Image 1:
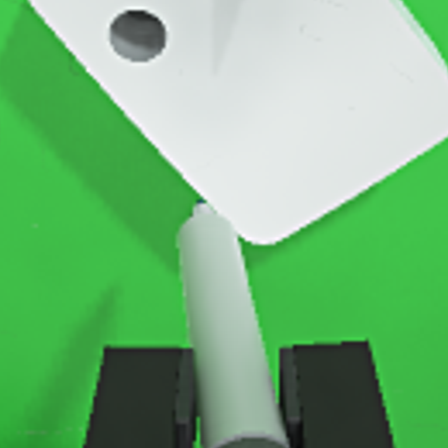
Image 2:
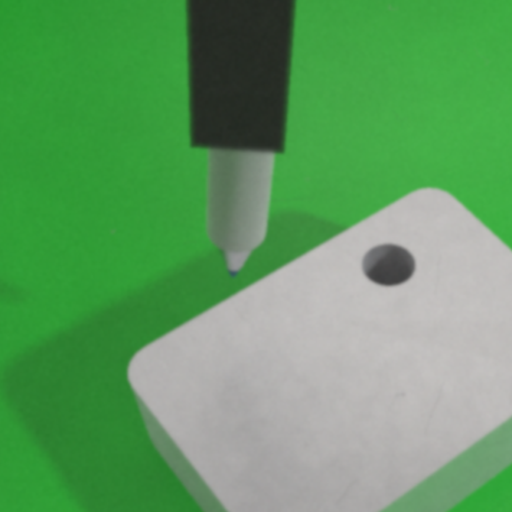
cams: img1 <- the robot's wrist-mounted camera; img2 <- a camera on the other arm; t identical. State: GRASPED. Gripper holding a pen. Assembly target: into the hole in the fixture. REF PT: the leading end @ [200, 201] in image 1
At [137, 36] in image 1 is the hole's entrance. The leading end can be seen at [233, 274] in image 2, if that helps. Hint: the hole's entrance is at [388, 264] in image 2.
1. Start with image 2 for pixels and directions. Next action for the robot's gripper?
Tilt the pen's back end 8° left and 6° away from the camera, pivoting on its leading end. Move the pen 32 mm right and 10 mm away from the camera. Then guide it straight in.
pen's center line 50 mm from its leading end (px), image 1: [225, 343]
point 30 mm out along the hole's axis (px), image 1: [121, 109]
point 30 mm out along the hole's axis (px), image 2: [391, 164]
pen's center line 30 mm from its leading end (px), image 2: [239, 179]
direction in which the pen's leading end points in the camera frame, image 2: [-0.19, 0.47, 0.86]
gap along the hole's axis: 13 mm
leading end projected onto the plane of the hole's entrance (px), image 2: [240, 313]
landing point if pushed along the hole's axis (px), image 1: [202, 167]
